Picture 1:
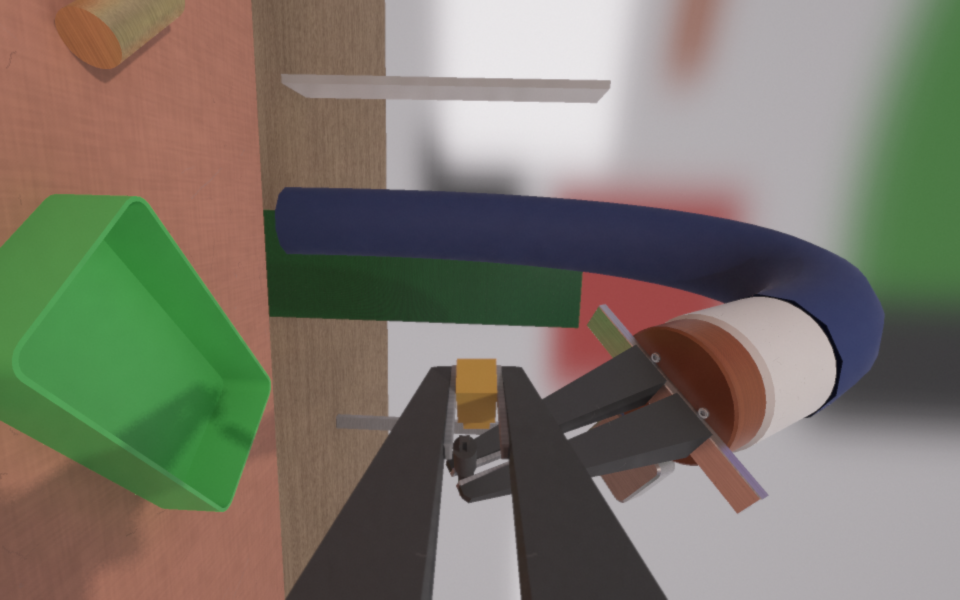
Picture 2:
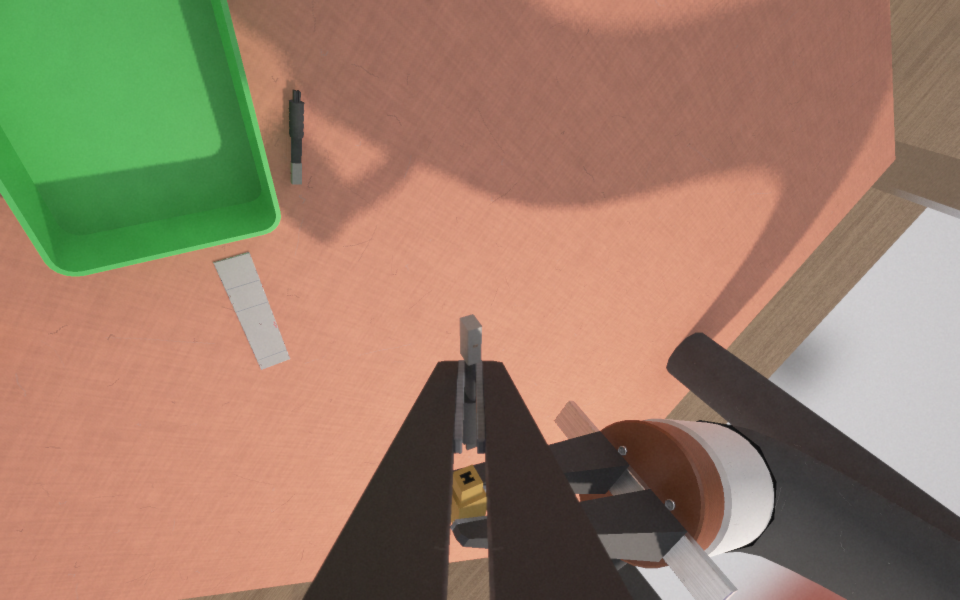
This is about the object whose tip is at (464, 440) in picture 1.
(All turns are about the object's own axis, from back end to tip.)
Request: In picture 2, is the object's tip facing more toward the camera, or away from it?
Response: away
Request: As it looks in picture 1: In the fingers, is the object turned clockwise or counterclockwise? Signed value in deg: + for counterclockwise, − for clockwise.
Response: -25
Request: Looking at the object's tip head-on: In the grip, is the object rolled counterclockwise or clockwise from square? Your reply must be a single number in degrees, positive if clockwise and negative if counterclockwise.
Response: 25
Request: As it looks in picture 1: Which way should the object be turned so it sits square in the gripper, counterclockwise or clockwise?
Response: counterclockwise
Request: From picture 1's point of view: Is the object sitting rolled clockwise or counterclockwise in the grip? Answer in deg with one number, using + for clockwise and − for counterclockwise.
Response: 25
